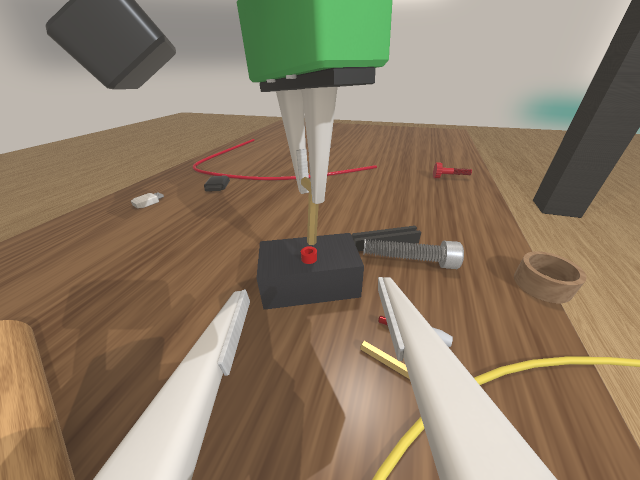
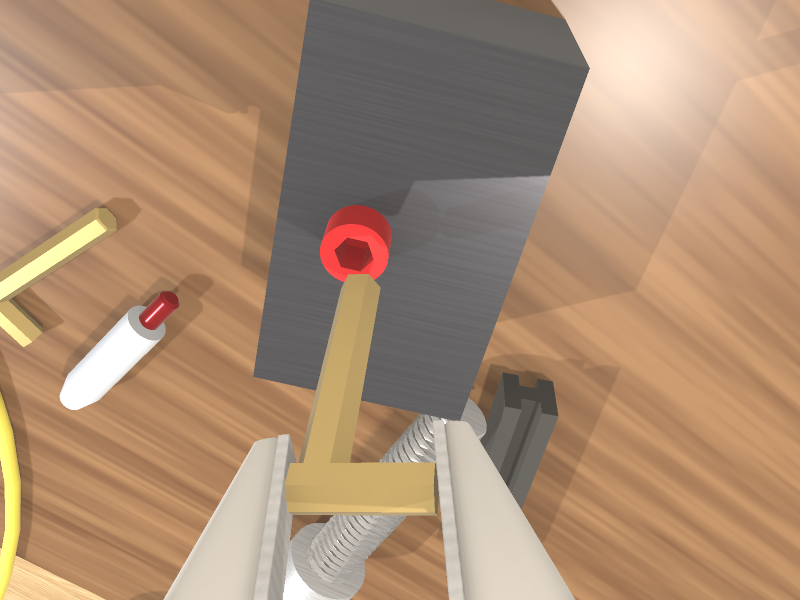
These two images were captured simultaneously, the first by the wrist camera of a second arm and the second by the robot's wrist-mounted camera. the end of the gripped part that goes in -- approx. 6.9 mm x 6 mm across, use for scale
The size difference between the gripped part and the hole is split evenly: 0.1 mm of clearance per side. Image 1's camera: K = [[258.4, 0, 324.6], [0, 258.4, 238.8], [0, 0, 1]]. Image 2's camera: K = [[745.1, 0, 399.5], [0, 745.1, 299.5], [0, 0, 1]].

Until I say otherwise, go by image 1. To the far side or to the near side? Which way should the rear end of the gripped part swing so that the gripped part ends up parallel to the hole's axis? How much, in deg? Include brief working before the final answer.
If it were straight, the gripped part would be seen about 54° from end-on
It's seen about 55° from end-on
Its rear end leans 55 - 54 = 1° to the far side, so its leading end points to the near side
Final answer: 1 deg to the near side
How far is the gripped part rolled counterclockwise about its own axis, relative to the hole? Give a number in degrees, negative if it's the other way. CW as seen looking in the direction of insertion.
19
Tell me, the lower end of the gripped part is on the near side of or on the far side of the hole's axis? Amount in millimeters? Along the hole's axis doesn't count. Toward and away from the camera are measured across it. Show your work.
Image 1: leading end at x=311, y=243, hole at x=308, y=251
Image 2: leading end at x=361, y=286, hole at x=354, y=254
Let g be the gap along the axis, d the offset away from image 1's camera, and s the offset to the right in image 1
s ≈ 2.5 mm
In image 1 it looks 6.0 mm out along the axis: 0.79 g + 0.61 d = 6.0
In image 2 it looks 2.5 mm across the axis (right is positive): 1.0 d - 0.05 s = 2.5
Solving: g = 5.6 mm, d = 2.6 mm
Final answer: 2.6 mm to the far side
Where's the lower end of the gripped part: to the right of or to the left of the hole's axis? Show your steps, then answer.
Leading end at x=311, y=243, hole at x=308, y=251
Gap along the axis ≈ 5.5 mm
Pushed straight in, it lands at x=311, y=248
Its miss has a component of 3.3 px right
Scale that way ≈ 1.32 px/mm
Offset = 3.3 / 1.32 = 2.5 mm
Final answer: right
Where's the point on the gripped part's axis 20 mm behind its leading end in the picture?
x=312, y=219
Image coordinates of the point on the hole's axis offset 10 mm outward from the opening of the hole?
x=308, y=240
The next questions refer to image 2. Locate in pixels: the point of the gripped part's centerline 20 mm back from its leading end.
x=344, y=366
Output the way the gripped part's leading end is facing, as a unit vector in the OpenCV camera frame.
[0.09, -0.61, 0.79]
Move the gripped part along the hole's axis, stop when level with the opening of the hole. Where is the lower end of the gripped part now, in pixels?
x=364, y=270
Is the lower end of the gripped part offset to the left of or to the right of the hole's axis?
right
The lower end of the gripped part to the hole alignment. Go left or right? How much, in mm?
2.4 mm left
